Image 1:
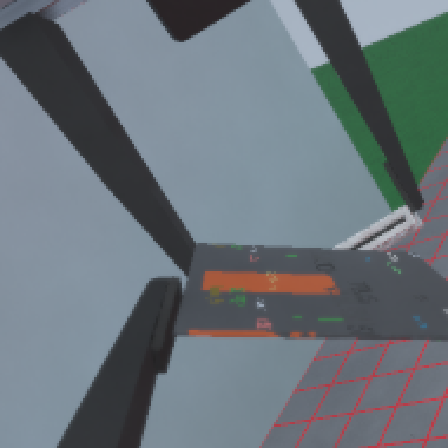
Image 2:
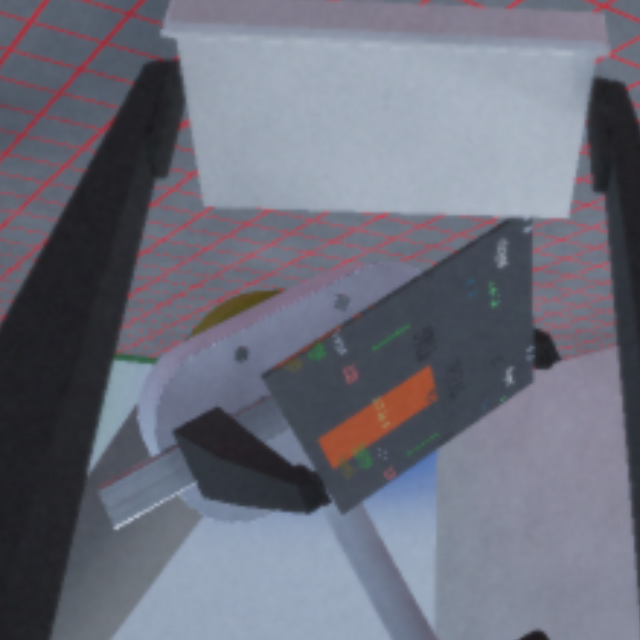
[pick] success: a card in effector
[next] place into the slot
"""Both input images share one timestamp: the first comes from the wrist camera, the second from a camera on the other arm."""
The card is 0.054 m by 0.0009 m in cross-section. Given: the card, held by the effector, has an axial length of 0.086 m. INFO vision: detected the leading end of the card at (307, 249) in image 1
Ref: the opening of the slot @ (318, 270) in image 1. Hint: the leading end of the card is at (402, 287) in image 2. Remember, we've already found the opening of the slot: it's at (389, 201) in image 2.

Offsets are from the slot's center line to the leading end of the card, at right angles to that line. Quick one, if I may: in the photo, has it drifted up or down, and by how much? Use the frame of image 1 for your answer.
Up, 6 mm
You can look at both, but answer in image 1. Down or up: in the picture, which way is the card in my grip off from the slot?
up
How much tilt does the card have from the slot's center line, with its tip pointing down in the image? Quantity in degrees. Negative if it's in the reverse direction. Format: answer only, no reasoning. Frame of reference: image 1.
-8
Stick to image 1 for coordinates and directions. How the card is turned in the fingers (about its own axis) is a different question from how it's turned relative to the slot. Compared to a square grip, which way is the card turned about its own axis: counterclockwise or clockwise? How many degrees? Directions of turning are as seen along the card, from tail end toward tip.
0°
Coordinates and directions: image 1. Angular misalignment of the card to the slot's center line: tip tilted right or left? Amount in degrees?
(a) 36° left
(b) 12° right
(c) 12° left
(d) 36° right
c
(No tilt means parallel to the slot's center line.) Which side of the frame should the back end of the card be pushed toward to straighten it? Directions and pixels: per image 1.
Left
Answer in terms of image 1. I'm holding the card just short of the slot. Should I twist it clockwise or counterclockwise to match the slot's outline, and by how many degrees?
Counterclockwise, 34 degrees.
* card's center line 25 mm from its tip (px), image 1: (316, 267)
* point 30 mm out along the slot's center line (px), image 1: (302, 276)
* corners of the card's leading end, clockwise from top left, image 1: (202, 243), (407, 251), (407, 255), (202, 246)
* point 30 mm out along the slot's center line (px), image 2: (388, 313)
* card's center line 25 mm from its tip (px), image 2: (415, 344)
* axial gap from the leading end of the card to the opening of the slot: 16 mm
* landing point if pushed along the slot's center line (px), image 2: (403, 227)
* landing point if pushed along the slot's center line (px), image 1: (315, 247)
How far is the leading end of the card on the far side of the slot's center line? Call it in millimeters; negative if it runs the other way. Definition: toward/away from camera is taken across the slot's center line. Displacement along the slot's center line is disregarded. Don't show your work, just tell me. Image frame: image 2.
-6
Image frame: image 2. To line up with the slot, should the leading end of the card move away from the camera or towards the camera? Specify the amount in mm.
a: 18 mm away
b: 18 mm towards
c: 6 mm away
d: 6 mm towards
c
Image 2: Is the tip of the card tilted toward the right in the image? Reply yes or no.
no
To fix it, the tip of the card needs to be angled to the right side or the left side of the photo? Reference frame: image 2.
It needs to be angled to the right side.
